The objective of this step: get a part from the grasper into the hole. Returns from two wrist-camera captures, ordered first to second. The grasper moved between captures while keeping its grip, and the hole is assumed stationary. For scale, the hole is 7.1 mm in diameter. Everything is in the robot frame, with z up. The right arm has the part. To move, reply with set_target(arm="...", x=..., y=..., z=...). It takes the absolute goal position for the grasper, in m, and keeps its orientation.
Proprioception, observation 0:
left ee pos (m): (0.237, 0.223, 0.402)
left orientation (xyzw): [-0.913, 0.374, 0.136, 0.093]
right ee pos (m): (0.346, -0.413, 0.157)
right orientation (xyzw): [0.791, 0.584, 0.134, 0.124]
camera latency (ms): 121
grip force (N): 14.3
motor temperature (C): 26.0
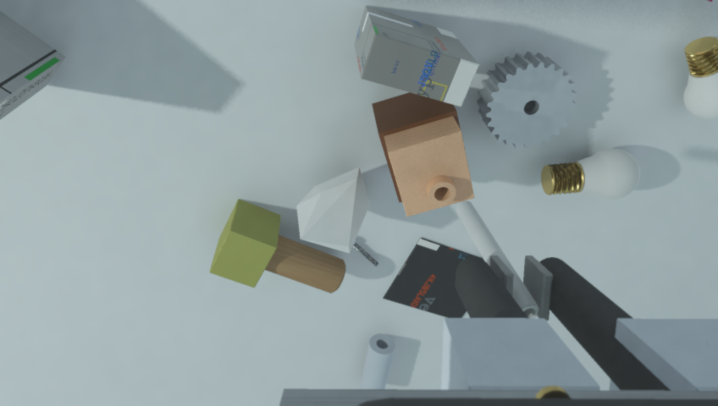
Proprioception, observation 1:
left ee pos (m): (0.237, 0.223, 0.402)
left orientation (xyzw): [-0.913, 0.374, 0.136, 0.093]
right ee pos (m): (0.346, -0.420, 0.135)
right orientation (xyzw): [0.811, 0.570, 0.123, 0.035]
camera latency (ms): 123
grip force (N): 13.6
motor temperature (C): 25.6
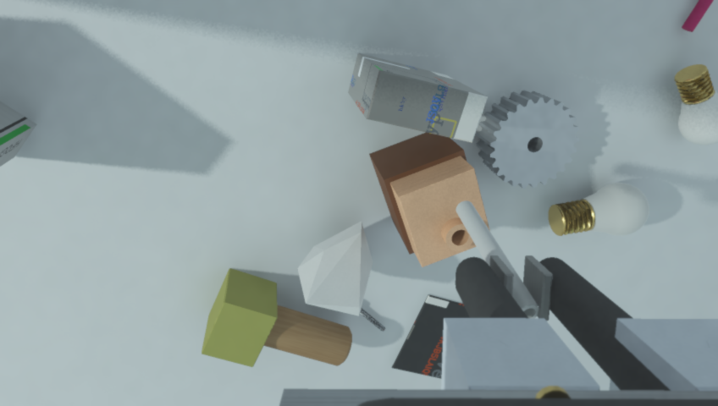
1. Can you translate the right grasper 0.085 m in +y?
set_target(arm="right", x=0.346, y=-0.335, z=0.135)
